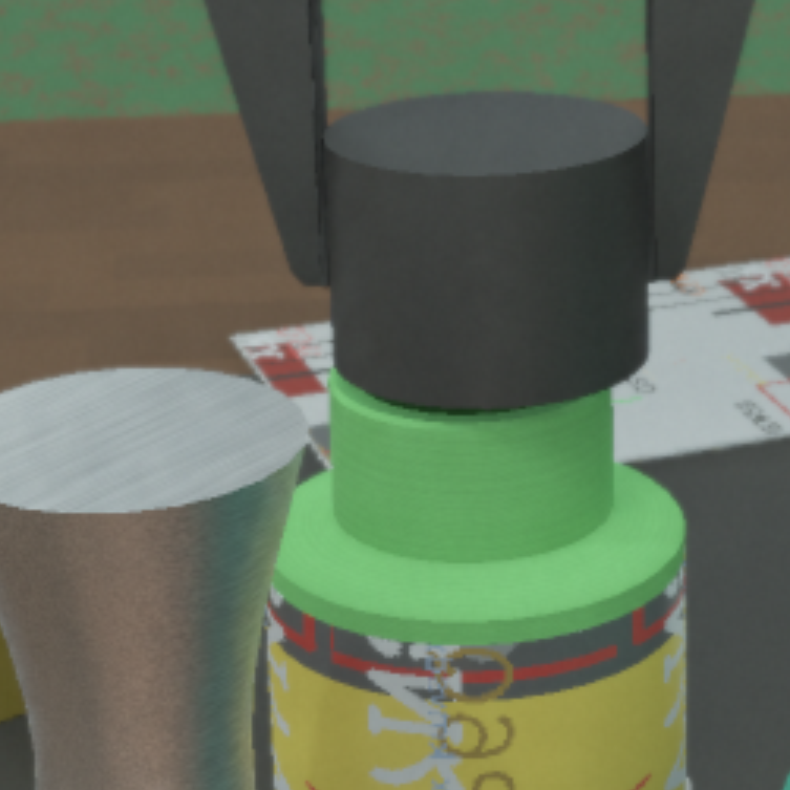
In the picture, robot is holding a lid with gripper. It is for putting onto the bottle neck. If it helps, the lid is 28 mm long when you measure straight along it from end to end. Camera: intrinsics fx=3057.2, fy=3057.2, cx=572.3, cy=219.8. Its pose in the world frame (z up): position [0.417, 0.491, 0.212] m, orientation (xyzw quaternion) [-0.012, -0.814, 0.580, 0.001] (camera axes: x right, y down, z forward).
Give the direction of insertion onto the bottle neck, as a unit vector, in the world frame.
[0.00, 0.00, -1.00]
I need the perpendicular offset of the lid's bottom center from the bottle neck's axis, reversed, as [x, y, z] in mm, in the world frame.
[2.6, 0.4, 0.0]
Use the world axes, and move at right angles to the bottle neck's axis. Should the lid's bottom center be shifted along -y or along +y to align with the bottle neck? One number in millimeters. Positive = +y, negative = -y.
0
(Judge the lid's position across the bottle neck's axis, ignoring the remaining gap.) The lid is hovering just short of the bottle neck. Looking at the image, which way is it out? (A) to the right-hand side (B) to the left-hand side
A
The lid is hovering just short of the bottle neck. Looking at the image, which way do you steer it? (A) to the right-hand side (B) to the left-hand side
B
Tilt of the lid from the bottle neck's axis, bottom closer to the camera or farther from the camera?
closer
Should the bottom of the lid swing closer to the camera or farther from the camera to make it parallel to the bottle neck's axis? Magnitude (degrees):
2° farther
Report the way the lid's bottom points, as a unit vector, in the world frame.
[0.00, 0.04, -1.00]
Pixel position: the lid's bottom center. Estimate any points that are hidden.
(491, 355)
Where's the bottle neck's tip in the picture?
(470, 369)
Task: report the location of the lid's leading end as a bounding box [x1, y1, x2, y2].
[333, 306, 648, 410]
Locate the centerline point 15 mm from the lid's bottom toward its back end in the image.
(488, 235)
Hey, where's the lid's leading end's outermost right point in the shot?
(649, 351)
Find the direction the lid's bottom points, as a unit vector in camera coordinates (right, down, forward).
[0.02, 0.96, 0.29]
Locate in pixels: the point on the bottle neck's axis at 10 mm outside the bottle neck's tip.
(468, 291)
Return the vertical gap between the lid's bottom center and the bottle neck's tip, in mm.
2
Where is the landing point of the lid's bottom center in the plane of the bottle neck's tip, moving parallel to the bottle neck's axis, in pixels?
(491, 368)
